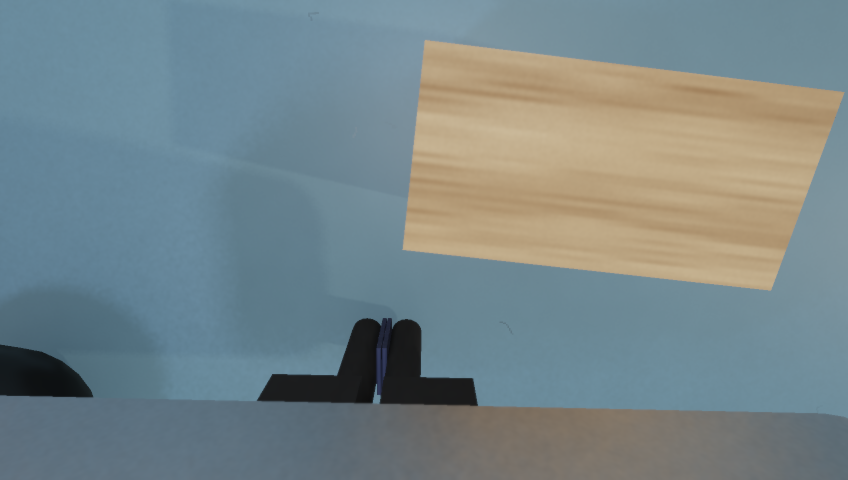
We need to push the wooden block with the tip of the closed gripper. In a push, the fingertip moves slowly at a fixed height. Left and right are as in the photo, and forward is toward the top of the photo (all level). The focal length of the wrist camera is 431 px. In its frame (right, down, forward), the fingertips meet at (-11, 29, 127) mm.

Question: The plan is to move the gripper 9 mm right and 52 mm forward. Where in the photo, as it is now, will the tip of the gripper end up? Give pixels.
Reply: (418, 159)

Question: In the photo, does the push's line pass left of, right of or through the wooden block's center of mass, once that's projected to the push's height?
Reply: Left of it

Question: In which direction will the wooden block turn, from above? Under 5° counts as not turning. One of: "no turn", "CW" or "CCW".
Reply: CW
